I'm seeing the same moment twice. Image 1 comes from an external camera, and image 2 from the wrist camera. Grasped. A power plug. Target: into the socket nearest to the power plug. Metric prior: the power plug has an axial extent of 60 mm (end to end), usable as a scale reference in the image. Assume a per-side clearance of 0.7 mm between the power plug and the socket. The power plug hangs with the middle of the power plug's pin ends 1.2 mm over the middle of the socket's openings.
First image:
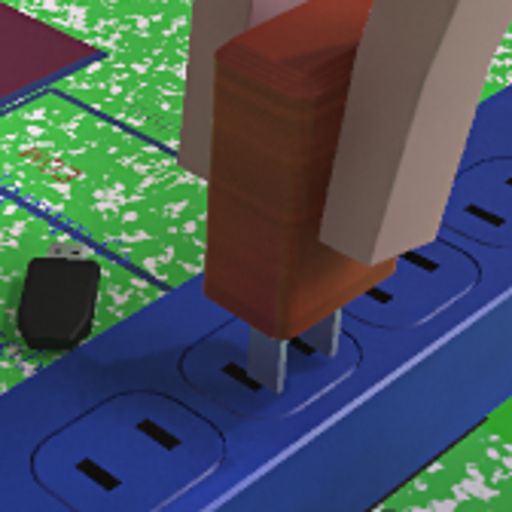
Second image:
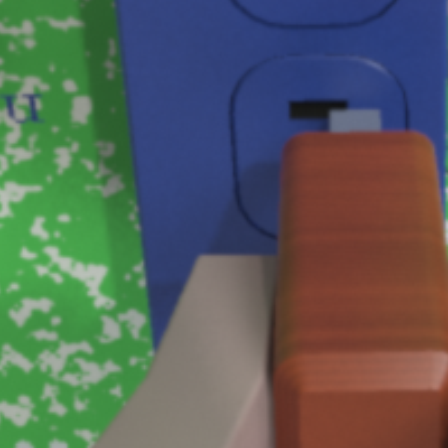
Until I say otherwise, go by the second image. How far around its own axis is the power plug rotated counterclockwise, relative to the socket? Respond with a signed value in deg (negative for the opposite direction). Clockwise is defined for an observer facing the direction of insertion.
-0.9
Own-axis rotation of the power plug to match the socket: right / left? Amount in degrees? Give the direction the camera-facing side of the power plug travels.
Left, 0.9 degrees
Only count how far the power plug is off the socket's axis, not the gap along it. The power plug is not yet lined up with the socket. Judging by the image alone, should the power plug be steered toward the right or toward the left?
Toward the left
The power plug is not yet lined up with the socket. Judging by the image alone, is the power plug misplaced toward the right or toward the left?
Toward the right
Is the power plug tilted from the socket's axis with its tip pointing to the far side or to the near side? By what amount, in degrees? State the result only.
0.0 degrees
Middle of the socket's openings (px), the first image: [270, 358]
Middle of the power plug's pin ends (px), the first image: [291, 366]
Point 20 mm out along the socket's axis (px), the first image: [276, 257]
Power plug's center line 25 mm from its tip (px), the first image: [303, 238]
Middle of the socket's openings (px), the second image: [320, 152]
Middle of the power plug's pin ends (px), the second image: [354, 156]
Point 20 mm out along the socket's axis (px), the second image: [317, 238]
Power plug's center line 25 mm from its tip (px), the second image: [360, 268]
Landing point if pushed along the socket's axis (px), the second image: [354, 152]
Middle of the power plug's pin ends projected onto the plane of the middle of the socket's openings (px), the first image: [291, 372]
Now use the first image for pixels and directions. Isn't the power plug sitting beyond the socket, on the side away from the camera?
No
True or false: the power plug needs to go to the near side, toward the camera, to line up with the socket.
False
